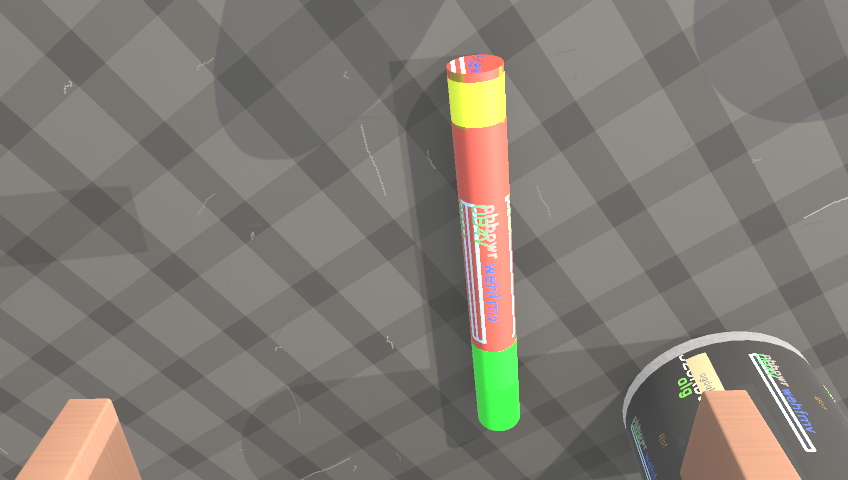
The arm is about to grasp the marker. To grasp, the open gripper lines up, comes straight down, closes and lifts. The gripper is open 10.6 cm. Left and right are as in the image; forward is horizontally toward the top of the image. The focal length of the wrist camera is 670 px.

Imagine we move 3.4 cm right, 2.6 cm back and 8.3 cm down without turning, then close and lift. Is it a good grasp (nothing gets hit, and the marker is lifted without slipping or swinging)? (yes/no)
no
